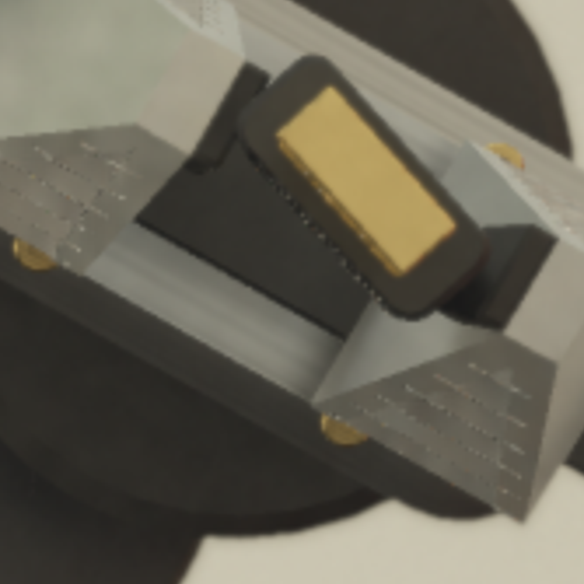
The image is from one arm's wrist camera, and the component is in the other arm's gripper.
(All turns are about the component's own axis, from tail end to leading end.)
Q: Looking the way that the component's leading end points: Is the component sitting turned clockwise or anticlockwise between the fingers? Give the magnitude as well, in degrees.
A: anticlockwise, 18 deg
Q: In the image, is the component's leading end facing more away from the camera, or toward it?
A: toward
